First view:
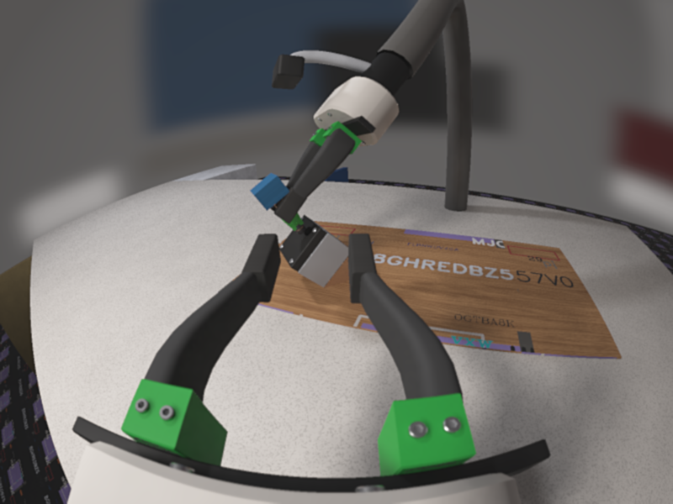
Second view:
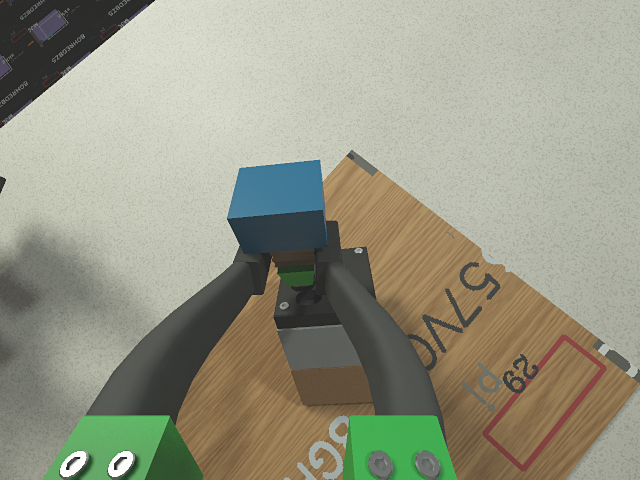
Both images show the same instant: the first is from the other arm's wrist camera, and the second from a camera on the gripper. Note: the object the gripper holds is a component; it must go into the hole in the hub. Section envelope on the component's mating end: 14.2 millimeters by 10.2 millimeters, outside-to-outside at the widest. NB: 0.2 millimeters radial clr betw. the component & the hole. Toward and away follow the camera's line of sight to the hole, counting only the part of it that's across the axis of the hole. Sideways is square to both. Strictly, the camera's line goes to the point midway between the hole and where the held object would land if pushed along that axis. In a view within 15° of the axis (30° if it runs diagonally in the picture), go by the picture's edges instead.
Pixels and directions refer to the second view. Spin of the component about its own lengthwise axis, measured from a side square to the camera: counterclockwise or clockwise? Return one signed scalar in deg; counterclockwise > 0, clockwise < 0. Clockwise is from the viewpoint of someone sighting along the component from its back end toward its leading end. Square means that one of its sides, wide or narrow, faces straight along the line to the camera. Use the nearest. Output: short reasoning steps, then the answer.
Across its leading end, its midline runs from [290, 284] to [315, 282]
Square to the camera, that would run from [290, 286] to [314, 279]
So it's rolled about 13° clockwise
Final answer: -13

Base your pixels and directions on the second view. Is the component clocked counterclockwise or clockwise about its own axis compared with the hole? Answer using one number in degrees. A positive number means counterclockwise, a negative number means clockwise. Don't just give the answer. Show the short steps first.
Across its leading end, its midline runs from [290, 284] to [315, 282]
Matched to the hole, that would run from [290, 283] to [315, 282]
So it's rolled about 1° counterclockwise
Final answer: 1

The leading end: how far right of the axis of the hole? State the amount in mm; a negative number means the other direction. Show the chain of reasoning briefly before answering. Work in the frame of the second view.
Leading end at [302, 283], hole at [308, 297]
Gap along the axis ≈ 7.5 mm
Pushed straight in, it lands at [305, 293]
Its miss has a component of 2.3 px left
Scale that way ≈ 1.85 px/mm
Offset = 2.3 / 1.85 = 1.2 mm
Final answer: -1.2

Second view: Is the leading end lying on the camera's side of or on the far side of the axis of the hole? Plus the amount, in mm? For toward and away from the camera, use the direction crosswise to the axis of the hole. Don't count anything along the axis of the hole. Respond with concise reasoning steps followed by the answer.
The second view: leading end at [302, 283], hole at [308, 297]
The first view: leading end at [301, 230], hole at [308, 231]
Let g be the gap along the axis, d the offset away from the second view's camera, and s the offset to the right in the second view
s ≈ -1.3 mm
In the second view it looks 7.9 mm out along the axis: 0.7 g + 0.72 d = 7.9
In the first view it looks 3.6 mm across the axis (down is positive): 0.99 d + 0.15 s = 3.6
Solving: g = 7.3 mm, d = 3.8 mm
Final answer: Far side, 3.8 mm

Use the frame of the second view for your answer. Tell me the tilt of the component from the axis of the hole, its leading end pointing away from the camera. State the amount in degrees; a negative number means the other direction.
14

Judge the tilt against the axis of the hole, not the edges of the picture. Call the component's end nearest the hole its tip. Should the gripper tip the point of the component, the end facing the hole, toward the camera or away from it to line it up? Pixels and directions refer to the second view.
Toward the camera
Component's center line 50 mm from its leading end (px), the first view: [272, 195]
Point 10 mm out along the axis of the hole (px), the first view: [301, 226]
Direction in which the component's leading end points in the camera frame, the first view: [0.53, 0.67, 0.53]
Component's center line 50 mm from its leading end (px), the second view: [285, 217]
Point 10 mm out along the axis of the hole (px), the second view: [305, 284]
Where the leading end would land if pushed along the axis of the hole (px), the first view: [306, 234]
